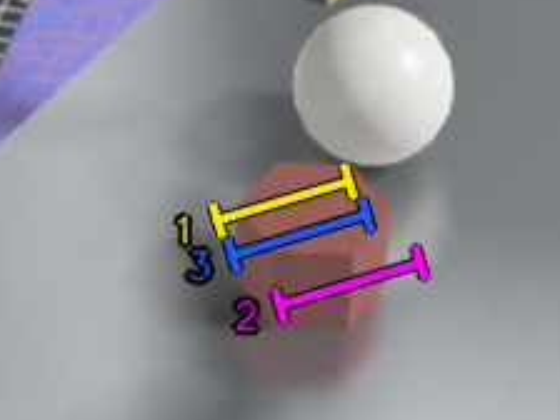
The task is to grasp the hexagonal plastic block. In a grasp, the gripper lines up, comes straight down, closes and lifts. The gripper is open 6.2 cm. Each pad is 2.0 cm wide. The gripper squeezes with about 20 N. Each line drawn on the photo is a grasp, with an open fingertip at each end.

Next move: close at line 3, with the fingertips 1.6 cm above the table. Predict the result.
It's held firmly, and lifts cleanly.
